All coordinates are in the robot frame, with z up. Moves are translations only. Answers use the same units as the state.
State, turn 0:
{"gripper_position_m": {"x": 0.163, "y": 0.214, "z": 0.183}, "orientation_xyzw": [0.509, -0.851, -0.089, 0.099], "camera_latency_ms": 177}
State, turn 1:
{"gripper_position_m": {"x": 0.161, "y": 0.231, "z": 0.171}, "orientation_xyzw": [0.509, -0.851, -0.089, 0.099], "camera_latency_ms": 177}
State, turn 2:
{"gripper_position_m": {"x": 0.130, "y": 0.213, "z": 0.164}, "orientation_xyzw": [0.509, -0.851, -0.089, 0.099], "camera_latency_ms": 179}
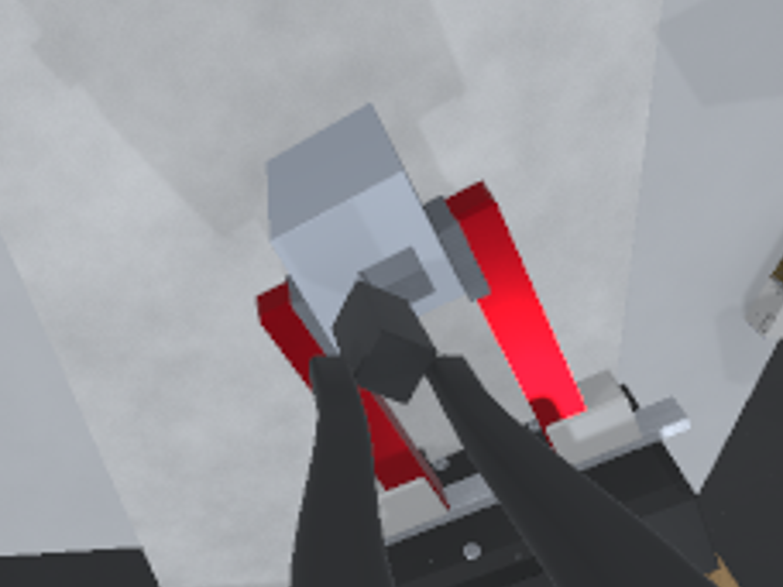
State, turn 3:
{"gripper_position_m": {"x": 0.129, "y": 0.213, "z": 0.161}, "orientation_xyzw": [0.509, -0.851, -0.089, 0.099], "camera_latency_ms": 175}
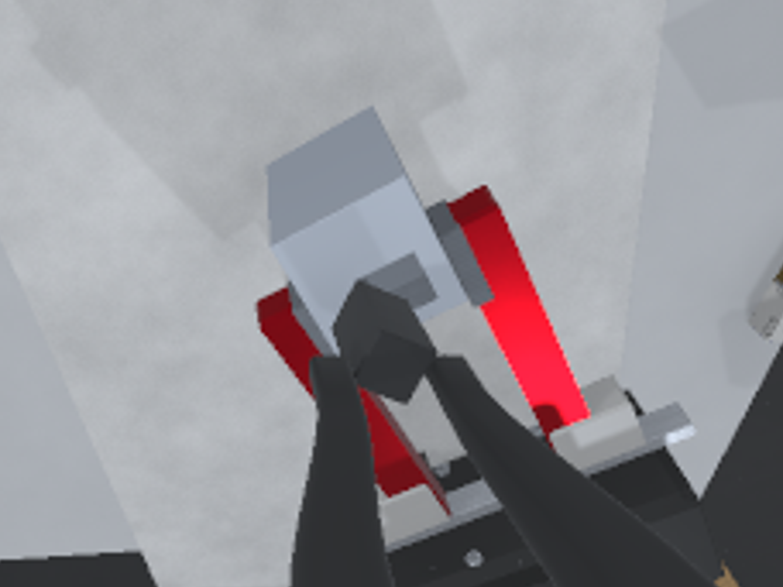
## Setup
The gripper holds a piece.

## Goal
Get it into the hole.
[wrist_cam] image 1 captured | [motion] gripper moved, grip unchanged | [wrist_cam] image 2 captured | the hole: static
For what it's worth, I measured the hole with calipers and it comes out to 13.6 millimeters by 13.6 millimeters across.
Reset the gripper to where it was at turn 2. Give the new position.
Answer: {"x": 0.130, "y": 0.213, "z": 0.164}
